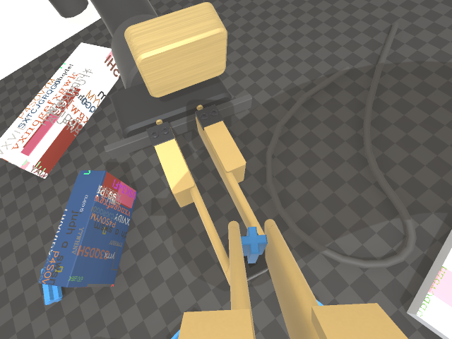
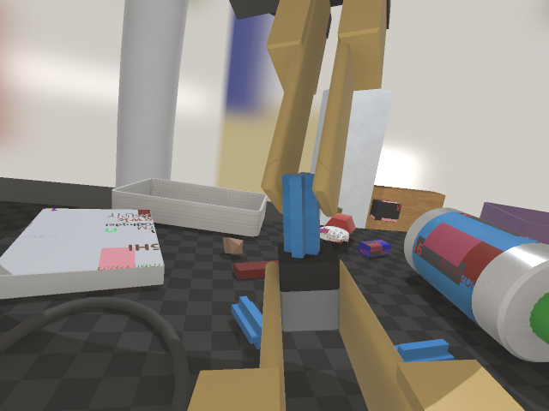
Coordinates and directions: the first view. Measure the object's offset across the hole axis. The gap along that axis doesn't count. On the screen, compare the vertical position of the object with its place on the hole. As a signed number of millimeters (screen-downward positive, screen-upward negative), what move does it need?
+1.5 mm

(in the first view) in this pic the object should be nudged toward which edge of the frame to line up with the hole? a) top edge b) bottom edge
b

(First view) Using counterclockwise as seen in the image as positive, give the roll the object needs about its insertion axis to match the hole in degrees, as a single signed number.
21

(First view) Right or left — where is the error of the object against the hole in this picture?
Right

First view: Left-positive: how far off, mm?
-1.2 mm
